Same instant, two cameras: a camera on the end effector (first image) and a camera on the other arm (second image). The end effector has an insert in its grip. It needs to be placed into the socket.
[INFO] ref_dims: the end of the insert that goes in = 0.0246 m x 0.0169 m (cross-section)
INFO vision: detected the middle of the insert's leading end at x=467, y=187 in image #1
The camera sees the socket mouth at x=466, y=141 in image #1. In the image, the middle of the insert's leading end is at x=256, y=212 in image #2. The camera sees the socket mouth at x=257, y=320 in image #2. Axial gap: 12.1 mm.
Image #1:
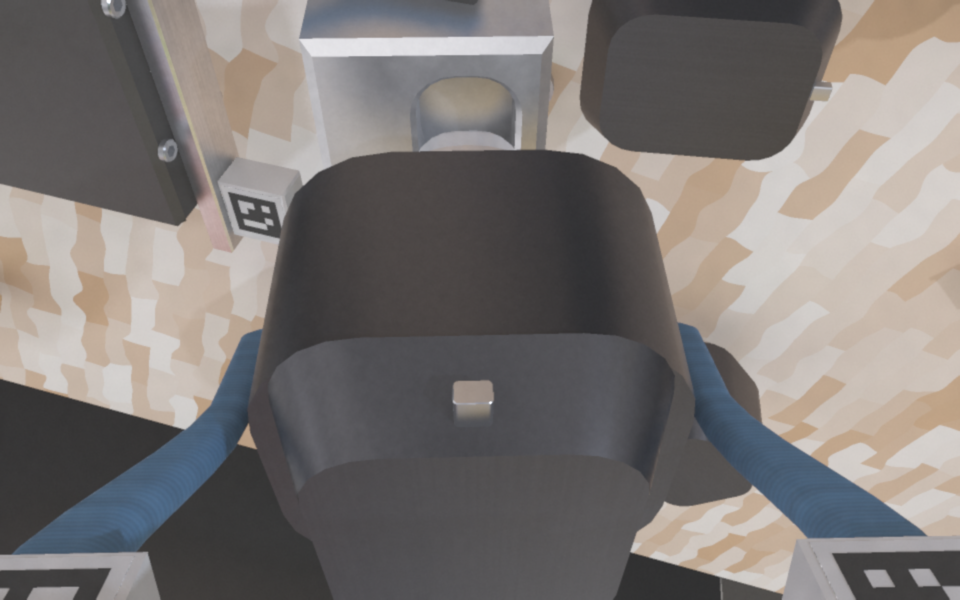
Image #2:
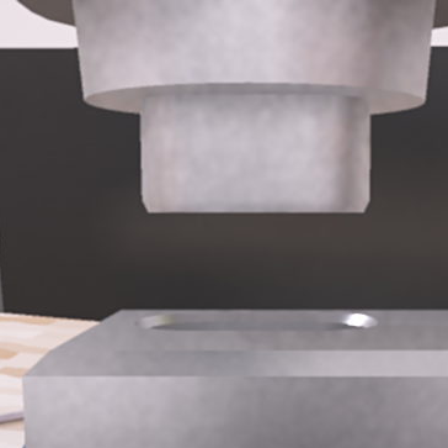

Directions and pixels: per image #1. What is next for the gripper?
It's lined up and straight, so guide it straight in.
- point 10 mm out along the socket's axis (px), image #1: x=467, y=179
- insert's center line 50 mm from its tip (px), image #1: x=473, y=452
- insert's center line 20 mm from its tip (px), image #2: x=255, y=23
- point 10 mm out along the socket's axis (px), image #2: x=256, y=230
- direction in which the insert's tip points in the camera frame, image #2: [0.00, 0.99, 0.15]
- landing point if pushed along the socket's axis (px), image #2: x=257, y=320
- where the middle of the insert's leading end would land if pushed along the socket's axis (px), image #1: x=466, y=141
